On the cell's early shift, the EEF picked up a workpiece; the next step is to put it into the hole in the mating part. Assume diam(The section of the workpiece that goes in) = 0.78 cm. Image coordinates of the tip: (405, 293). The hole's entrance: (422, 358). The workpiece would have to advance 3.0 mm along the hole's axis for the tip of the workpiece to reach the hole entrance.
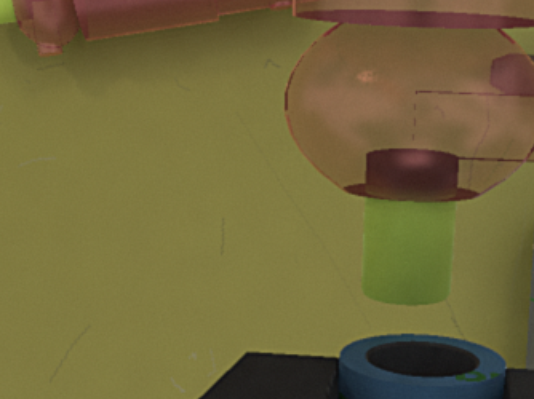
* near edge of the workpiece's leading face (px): (404, 305)
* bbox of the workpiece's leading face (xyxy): [361, 281, 450, 305]
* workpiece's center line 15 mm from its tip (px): (414, 118)
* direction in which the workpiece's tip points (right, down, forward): [-0.03, 0.93, 0.37]
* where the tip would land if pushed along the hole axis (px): (403, 326)
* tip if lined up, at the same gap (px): (424, 323)
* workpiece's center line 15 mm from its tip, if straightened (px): (416, 118)
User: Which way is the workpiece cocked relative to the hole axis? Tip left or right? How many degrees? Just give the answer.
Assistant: right, 1 degree
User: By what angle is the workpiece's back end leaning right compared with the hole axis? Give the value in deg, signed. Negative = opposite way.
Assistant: -1
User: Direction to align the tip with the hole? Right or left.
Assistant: right
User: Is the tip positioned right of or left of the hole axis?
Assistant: left
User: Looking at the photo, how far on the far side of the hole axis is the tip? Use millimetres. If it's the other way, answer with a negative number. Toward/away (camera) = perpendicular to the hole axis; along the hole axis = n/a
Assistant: +8.8
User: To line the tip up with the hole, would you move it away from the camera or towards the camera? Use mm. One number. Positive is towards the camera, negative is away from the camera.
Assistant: +8.8
